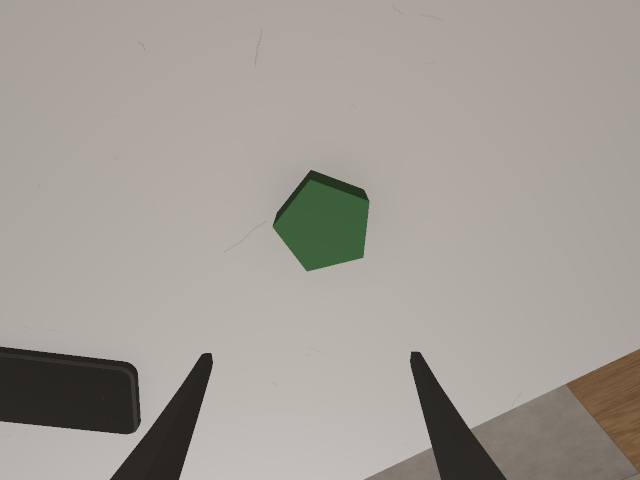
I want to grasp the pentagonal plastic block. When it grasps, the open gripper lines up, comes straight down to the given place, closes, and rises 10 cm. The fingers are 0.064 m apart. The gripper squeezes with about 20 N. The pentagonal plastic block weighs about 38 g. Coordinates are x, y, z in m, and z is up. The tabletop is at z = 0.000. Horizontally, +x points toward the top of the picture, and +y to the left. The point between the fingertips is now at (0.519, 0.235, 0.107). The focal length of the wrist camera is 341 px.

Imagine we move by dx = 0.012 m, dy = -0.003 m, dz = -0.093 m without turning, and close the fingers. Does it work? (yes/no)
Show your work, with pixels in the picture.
Open fingertips: (261, 220) and (376, 220)
Their height above the table: 0.014 m
Way in: clear.
The fingers overlap it by 0.009 m from their tips.
Width at the pads: 0.050 m
Once gripped, the pads press on it head-on.
Weight: about 38 g
Center of mass: (324, 221), 0.003 m horizontally from the middle of where it's gripped
The pads can hold that.
Answer: yes
